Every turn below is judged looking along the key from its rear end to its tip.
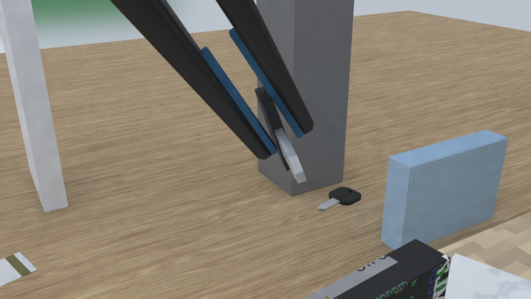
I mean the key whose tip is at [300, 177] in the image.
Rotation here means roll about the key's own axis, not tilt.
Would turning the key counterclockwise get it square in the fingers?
no
